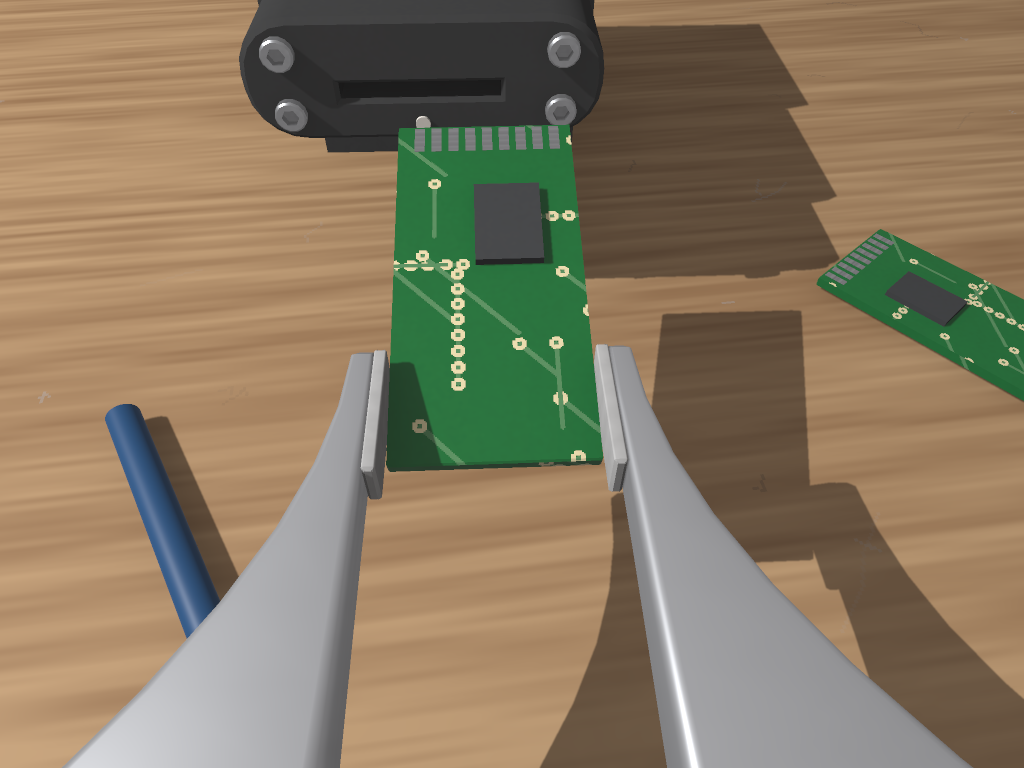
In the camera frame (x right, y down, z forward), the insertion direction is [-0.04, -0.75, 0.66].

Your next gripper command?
Swing the gripped workpiece's rear end 15° toward the camera, pivoting on its leading end. Shift the gripped workpiece 8.2 mm left and 0.8 mm away from the camera. Then push it straight in.
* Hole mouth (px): x=420, y=91
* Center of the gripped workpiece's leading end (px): x=484, y=130
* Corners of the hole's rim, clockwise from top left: x=337, y=84, x=500, y=81, x=501, y=97, x=340, y=100
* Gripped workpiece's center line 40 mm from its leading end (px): x=494, y=435
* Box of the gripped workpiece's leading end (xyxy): [398, 123, 569, 137]
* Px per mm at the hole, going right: 7.7
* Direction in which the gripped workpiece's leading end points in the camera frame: [-0.04, -0.90, 0.44]
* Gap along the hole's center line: 10.1 mm
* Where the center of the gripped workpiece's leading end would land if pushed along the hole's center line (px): x=483, y=89
